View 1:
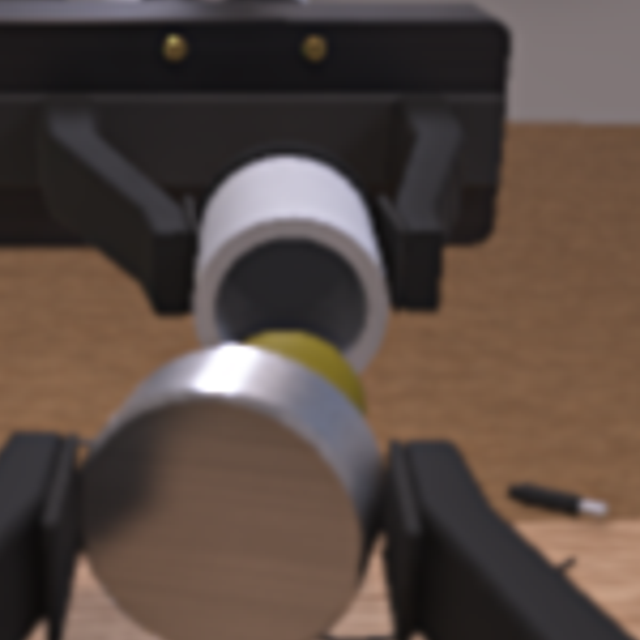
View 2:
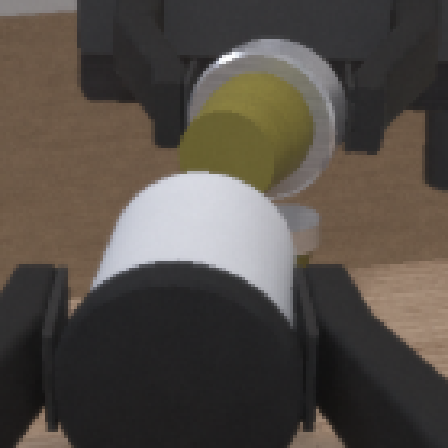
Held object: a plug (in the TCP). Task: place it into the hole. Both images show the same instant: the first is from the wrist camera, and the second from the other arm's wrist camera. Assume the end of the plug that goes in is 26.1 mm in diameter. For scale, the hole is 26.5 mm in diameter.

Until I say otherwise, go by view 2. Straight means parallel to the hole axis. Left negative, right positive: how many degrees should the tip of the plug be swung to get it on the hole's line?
14°
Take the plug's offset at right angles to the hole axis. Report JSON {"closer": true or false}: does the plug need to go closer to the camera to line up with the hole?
{"closer": false}
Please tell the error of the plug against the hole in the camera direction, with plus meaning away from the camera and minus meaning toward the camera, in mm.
-3.0 mm
